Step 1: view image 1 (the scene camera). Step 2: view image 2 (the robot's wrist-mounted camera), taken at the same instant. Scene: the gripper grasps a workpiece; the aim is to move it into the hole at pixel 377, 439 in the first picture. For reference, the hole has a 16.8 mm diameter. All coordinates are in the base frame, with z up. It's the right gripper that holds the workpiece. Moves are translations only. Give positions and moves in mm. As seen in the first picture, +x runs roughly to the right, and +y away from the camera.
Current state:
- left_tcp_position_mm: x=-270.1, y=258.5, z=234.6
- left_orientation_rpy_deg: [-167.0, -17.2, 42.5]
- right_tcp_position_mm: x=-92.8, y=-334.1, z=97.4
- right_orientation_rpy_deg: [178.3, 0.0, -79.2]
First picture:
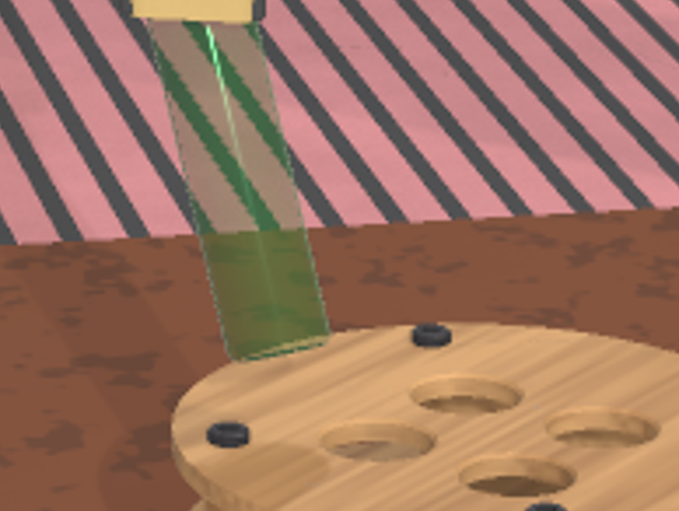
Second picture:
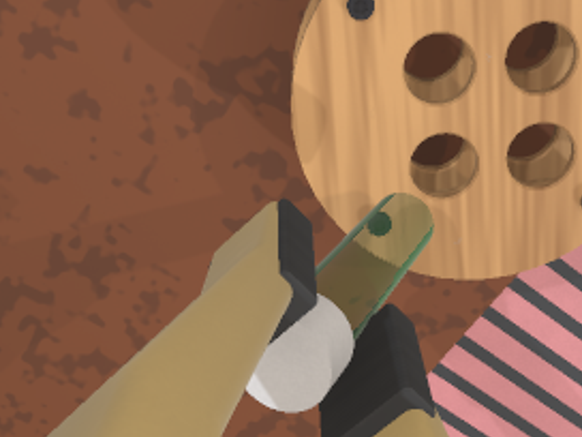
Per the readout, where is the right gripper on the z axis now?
97.4 mm
